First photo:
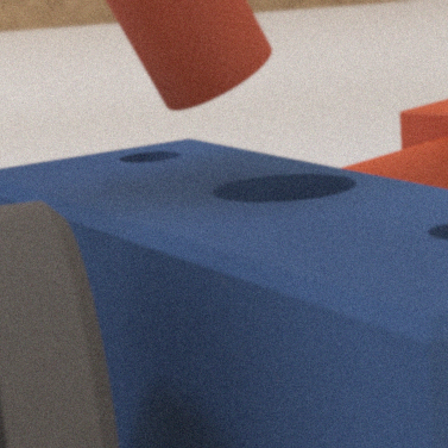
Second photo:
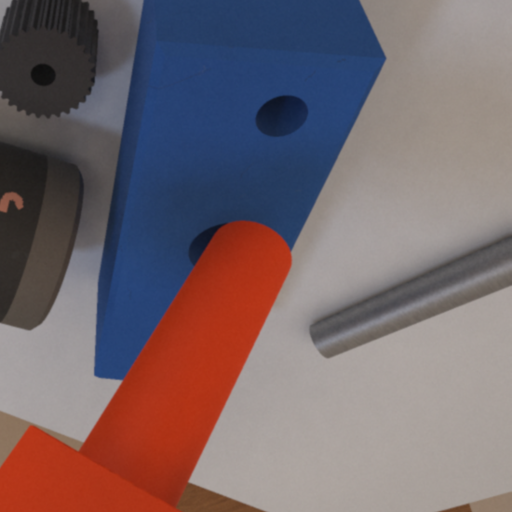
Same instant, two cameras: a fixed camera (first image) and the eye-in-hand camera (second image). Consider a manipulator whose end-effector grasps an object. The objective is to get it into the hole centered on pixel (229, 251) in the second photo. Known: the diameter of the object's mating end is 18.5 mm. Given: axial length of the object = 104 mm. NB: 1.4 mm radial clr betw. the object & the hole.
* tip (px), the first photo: [218, 77]
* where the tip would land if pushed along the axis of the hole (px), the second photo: [243, 207]
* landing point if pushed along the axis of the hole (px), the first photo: [225, 175]
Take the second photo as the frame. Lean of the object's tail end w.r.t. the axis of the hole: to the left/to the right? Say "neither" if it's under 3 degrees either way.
left
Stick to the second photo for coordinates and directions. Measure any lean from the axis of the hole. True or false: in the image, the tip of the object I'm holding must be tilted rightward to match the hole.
False
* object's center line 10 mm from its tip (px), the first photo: [187, 20]
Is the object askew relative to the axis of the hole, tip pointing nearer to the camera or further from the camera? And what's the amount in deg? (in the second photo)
12 degrees further
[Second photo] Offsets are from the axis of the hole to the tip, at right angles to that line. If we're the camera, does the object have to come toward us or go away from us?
away from us
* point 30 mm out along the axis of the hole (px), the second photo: [242, 345]
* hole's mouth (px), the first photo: [283, 187]
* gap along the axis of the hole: 15.4 mm
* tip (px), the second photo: [250, 253]
